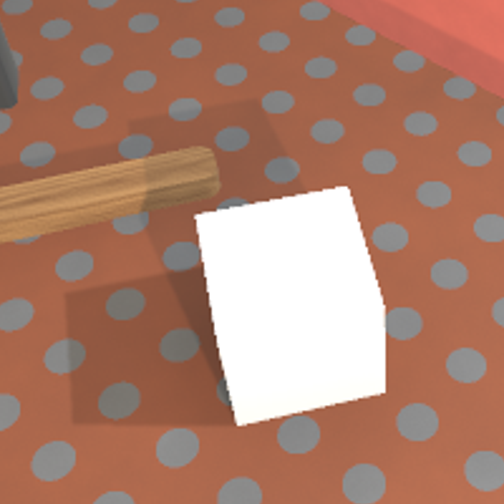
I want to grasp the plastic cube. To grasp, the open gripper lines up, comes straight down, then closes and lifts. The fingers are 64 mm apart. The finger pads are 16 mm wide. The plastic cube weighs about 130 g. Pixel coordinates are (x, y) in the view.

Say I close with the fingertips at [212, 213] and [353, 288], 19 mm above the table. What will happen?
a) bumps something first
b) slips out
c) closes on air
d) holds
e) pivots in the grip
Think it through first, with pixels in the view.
Way in: a finger hits the plastic cube at [344, 244].
Answer: a
